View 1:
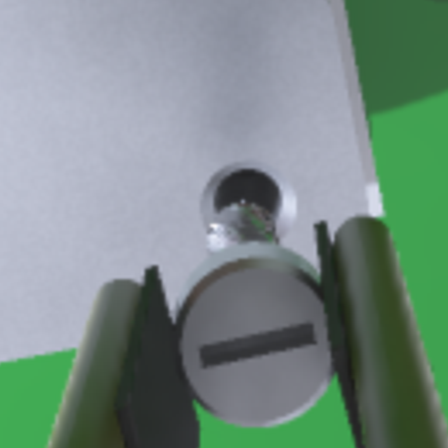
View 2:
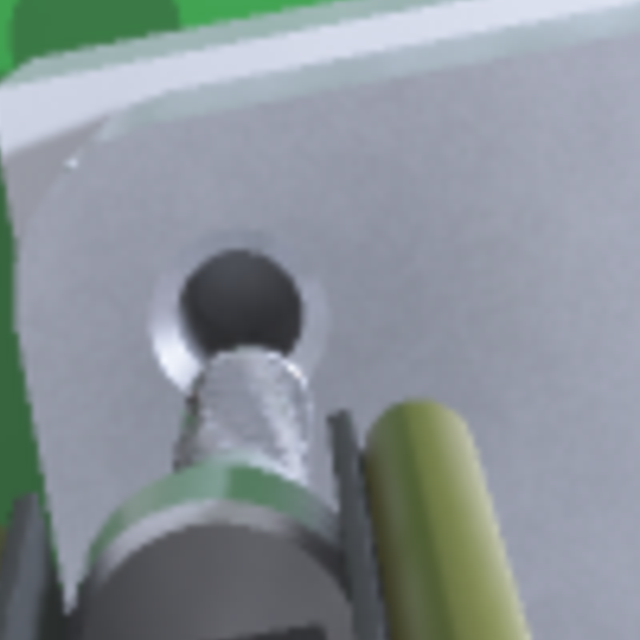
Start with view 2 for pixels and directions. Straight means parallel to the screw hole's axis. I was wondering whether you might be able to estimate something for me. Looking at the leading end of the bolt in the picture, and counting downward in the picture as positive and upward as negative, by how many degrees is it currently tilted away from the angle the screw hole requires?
-8°
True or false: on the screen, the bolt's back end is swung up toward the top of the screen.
False
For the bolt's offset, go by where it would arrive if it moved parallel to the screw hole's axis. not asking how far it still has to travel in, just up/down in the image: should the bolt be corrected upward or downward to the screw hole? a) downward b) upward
b
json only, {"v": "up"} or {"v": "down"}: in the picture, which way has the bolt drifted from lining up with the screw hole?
{"v": "down"}
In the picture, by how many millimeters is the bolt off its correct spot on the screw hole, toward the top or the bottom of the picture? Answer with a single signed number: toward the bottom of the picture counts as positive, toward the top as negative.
+3 mm
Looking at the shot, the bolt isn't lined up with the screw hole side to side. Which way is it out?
Right
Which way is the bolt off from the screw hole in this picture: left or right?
right
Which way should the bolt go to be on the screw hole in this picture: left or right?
left
